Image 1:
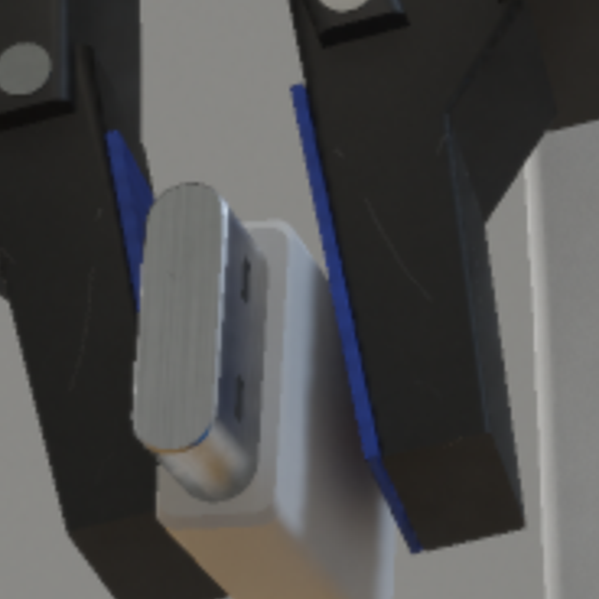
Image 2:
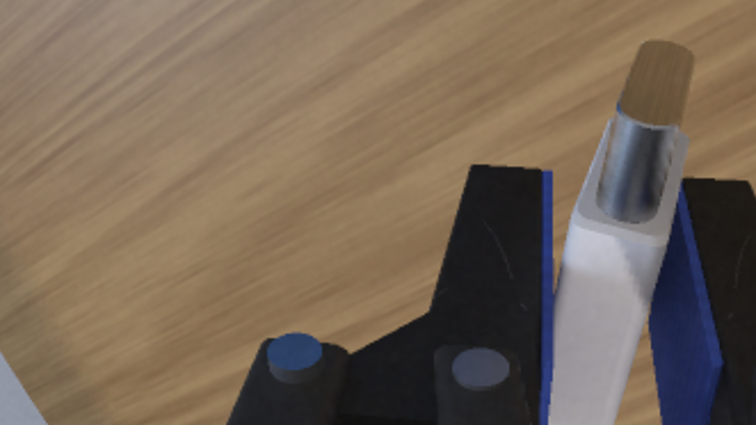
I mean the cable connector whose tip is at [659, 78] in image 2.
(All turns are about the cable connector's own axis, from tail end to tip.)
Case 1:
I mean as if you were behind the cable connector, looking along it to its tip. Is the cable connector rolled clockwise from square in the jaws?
No
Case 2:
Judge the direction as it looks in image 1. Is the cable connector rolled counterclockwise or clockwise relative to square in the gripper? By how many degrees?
Clockwise, 13 degrees
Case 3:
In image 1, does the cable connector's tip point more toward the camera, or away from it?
Toward
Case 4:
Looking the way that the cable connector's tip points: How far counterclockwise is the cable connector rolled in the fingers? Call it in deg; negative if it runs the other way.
+13
